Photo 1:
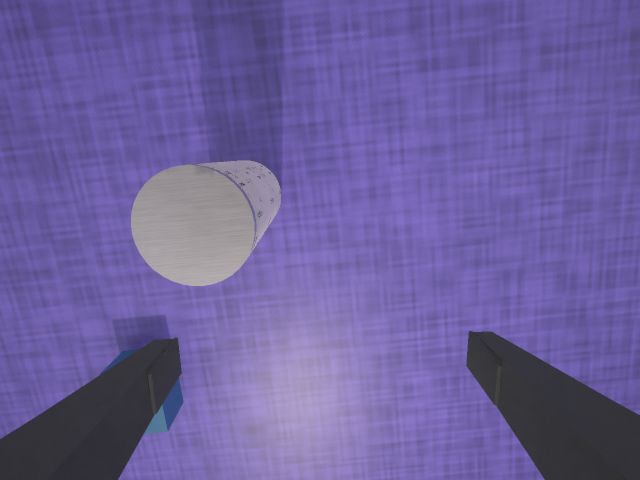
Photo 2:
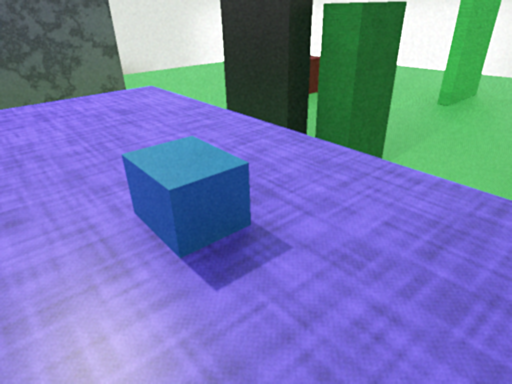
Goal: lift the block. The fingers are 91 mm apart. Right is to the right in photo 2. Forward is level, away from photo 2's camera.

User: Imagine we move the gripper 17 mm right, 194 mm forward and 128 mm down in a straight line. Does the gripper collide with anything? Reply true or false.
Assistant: false
